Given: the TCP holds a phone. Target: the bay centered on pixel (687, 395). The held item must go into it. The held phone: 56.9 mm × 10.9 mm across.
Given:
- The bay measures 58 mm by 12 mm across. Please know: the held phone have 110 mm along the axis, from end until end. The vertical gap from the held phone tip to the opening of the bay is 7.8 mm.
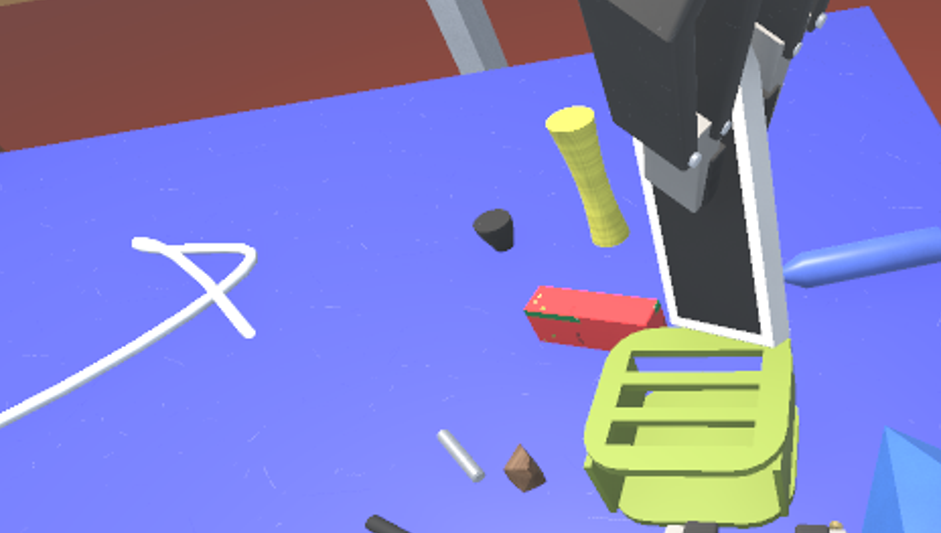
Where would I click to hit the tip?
[728, 331]
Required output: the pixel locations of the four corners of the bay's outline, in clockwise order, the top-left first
[622, 384], [759, 383], [757, 407], [615, 407]
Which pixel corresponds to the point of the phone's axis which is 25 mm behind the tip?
[718, 275]
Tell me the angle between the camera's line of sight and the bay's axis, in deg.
40.3
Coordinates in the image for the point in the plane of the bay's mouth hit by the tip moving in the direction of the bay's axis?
[730, 344]
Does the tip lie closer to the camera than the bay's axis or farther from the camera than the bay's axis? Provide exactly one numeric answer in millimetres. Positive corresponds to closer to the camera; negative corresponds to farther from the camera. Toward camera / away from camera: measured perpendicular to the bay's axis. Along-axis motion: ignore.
-21.7
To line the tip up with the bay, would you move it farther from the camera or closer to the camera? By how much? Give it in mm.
21.7 mm closer
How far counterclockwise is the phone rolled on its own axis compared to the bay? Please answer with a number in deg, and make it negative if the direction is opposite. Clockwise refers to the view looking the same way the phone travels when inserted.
-30.5
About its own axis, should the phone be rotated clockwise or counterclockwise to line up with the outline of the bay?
counterclockwise
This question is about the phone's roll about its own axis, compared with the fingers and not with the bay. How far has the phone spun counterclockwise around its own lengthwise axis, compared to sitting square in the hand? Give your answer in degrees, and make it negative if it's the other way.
5.3
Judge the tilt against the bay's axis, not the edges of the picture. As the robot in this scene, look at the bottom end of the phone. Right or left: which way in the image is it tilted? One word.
left
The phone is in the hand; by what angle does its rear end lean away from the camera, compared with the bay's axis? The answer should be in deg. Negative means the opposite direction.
21.1
